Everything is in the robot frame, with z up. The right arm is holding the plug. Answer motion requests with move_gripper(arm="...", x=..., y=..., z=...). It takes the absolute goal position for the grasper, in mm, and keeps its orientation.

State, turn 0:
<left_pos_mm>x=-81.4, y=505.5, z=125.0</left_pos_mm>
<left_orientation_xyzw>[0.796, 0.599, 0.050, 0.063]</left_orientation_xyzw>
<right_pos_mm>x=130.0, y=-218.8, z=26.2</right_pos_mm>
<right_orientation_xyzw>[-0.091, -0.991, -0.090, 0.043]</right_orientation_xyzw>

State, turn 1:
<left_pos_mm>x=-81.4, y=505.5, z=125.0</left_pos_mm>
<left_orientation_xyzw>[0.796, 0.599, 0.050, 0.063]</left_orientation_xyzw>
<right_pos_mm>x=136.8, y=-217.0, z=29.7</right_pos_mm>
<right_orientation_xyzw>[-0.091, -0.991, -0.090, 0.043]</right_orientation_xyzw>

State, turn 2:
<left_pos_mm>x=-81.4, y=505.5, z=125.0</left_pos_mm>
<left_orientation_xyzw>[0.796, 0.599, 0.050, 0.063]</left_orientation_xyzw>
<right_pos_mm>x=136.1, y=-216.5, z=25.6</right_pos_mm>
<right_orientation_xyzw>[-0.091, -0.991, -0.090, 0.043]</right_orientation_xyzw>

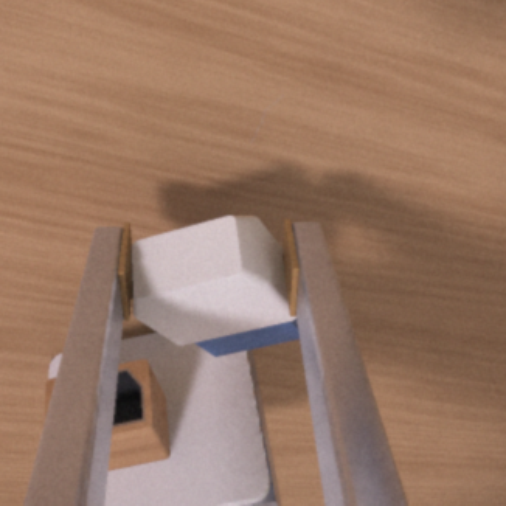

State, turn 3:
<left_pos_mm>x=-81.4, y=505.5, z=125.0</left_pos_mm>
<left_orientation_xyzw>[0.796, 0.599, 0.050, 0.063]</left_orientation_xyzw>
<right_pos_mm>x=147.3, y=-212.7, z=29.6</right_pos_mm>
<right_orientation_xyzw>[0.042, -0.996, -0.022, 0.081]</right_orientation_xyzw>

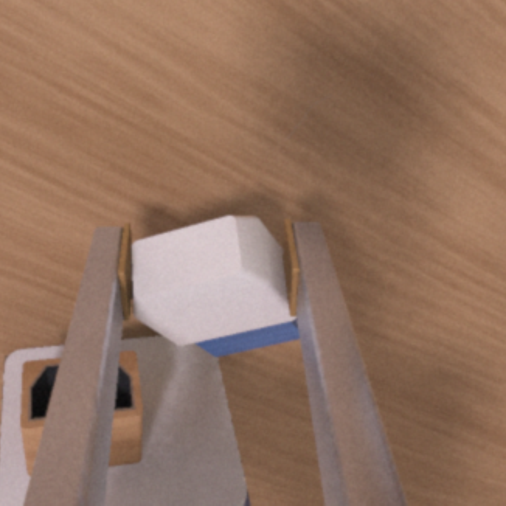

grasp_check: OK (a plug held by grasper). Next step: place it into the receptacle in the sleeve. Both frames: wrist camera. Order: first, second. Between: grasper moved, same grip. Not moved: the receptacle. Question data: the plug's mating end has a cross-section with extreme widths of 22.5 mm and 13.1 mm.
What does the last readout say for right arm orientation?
[0.042, -0.996, -0.022, 0.081]
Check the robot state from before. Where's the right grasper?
x=147.3, y=-212.7, z=29.6
